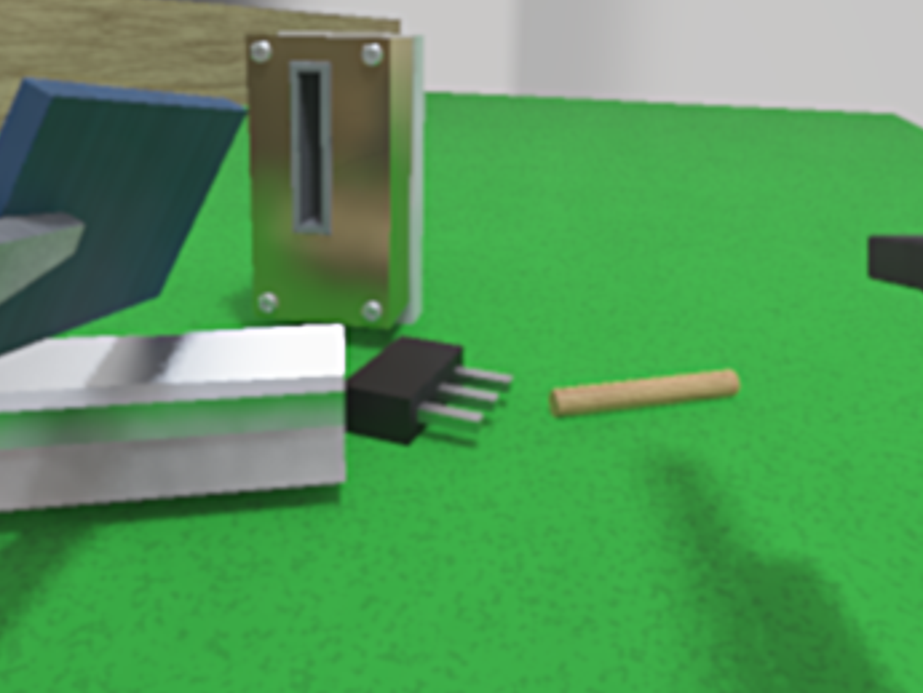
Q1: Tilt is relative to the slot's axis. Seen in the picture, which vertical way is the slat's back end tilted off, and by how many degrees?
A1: Up, 6°
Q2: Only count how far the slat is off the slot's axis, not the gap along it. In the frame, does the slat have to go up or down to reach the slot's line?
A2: It has to go up in the frame.
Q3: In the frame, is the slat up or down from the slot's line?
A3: It's down from the line in the frame.
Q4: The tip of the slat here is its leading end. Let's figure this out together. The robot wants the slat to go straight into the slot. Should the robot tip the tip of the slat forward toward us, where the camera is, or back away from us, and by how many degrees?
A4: Forward toward us, 4 degrees.
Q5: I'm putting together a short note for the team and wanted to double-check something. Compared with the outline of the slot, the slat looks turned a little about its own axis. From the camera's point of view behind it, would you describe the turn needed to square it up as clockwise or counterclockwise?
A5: Counterclockwise
